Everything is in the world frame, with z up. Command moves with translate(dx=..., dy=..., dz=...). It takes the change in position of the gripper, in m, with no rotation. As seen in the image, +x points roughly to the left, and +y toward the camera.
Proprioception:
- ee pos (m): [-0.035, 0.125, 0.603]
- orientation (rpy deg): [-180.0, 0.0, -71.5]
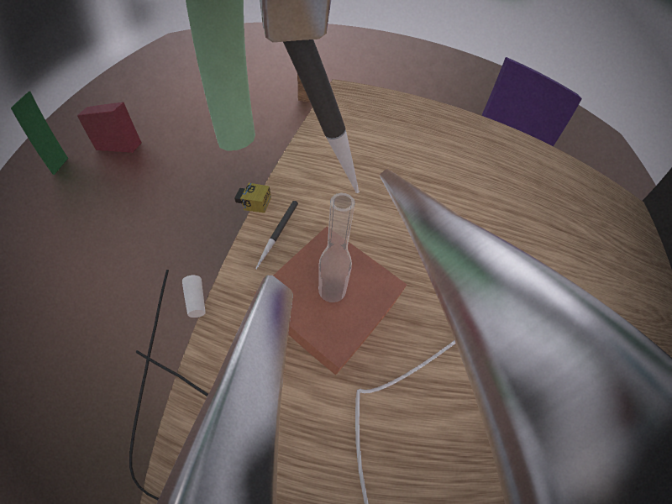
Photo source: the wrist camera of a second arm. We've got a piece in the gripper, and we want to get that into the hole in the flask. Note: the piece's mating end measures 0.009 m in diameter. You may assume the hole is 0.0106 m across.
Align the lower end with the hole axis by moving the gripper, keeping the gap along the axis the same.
translate(dx=0.007, dy=-0.003, dz=0.000)
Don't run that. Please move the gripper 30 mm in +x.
translate(dx=0.030, dy=0.000, dz=0.000)
